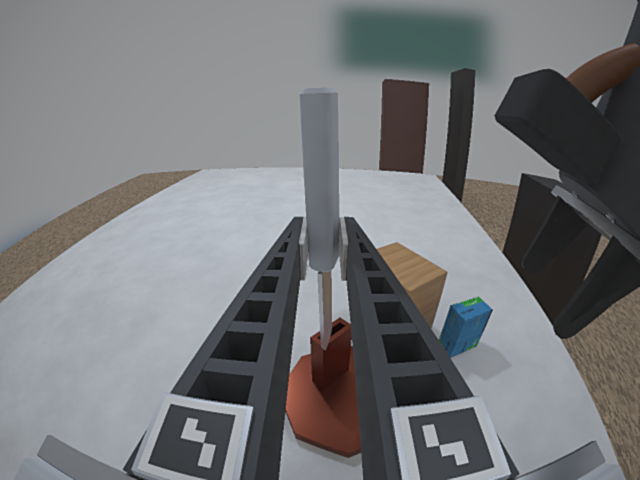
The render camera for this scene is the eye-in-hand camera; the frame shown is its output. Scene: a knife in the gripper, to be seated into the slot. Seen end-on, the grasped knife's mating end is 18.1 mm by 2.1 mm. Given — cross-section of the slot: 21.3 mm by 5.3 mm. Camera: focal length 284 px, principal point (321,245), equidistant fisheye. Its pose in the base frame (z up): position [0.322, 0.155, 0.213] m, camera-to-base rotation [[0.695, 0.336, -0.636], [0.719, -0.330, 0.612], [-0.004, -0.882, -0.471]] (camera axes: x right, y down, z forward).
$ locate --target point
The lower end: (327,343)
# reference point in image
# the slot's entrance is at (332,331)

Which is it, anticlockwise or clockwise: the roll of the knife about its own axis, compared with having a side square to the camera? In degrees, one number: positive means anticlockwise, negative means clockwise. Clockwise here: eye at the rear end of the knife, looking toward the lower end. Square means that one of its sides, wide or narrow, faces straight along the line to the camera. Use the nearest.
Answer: -16
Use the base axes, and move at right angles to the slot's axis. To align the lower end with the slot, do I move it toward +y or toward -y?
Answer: +y
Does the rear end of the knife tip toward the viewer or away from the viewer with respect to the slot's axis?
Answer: toward
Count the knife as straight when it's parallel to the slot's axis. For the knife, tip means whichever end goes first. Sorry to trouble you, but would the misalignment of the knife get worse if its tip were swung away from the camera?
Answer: Yes
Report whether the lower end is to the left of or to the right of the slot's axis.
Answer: left
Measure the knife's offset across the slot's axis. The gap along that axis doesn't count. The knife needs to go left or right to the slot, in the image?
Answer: Right
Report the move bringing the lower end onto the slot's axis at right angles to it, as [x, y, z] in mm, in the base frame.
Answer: [-7.0, 11.6, 0.0]
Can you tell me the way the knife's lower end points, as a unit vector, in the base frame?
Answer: [-0.02, 0.05, -1.00]
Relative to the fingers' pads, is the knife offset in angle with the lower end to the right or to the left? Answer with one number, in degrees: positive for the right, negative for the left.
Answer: 2
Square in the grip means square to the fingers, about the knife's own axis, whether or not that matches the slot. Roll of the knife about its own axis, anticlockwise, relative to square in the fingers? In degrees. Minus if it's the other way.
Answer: -15
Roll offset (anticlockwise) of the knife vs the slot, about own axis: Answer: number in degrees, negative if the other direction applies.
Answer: 30
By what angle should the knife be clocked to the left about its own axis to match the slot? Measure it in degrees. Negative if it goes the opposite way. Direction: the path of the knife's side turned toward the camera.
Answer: 30
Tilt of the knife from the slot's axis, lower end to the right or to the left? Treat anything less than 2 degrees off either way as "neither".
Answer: neither
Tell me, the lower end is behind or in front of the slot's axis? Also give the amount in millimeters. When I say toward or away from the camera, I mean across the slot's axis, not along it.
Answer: in front, 13.2 mm
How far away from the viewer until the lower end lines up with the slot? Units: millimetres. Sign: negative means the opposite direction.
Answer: 13.2
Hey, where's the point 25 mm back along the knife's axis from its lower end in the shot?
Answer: (326,316)
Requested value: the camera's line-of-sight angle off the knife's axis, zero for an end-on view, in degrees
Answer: 39 degrees
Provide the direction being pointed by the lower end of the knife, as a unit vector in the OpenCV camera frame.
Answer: [0.03, 0.86, 0.51]
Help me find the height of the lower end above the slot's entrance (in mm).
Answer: 2.1 mm
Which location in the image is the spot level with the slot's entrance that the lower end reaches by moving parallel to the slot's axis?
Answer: (327,346)
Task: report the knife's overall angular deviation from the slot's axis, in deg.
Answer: 3 degrees
